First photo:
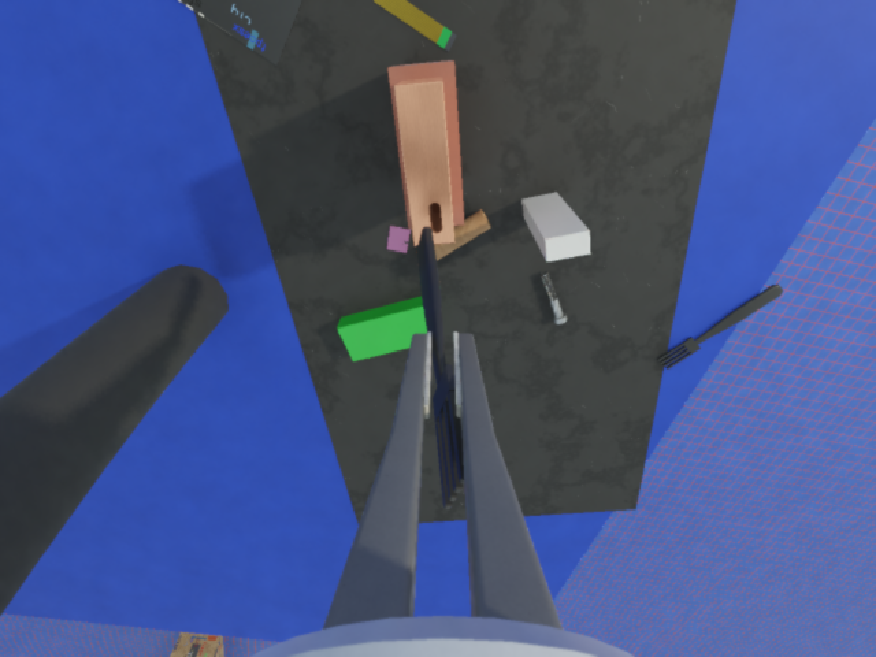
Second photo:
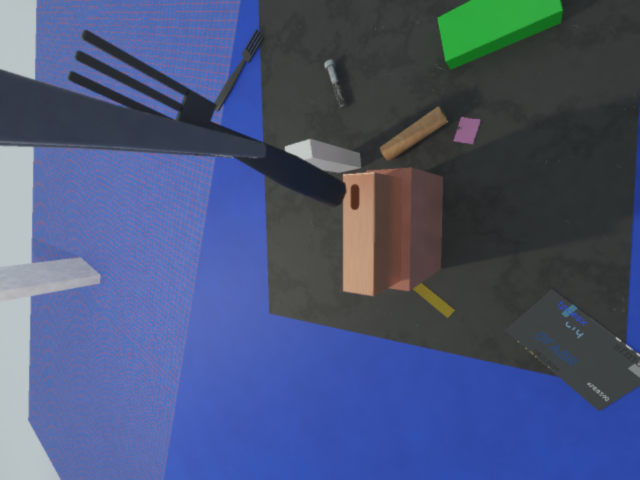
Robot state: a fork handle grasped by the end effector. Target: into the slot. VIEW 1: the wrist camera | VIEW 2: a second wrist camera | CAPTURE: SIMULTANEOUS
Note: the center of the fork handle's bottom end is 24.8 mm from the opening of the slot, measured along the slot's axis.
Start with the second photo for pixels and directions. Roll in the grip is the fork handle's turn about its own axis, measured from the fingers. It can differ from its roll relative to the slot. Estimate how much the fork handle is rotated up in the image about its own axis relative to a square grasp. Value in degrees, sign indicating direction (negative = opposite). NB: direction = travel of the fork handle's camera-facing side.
-14
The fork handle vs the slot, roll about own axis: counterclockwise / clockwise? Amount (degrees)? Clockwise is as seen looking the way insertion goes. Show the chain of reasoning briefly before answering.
Across its leading end, its midline runs from (339, 204) to (345, 189)
Matched to the slot, that would run from (341, 204) to (343, 188)
So it's rolled about 18° clockwise
=> clockwise, 18 degrees
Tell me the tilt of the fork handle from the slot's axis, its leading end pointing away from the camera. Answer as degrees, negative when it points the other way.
-5
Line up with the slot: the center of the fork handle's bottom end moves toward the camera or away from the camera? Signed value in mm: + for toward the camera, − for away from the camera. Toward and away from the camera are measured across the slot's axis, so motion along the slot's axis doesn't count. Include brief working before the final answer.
The second photo: leading end at (342, 196), slot at (354, 197)
The first photo: leading end at (423, 235), slot at (435, 218)
Let g be the gap along the axis, d the offset away from the second photo's camera, and s the offset downward in the second photo
s ≈ 0.0 mm
In the second photo it looks 6.8 mm out along the axis: 0.46 g + 0.89 d = 6.8
In the first photo it looks -5.3 mm across the axis (right is positive): 1.0 d - 0.08 s = -5.3
Solving: g = 25.0 mm, d = -5.3 mm
=> -5.3
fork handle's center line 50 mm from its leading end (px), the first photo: (432, 308)
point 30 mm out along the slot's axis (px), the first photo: (435, 238)
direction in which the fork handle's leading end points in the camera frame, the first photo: [-0.10, -0.70, 0.70]
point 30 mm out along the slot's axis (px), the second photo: (329, 196)
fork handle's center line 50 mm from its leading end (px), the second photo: (278, 165)
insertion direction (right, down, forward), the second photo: [0.55, -0.08, 0.83]
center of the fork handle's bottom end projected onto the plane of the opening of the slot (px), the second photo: (362, 197)
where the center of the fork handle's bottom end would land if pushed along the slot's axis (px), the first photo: (425, 218)
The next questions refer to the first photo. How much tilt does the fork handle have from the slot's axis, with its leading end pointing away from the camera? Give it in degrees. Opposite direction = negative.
-14
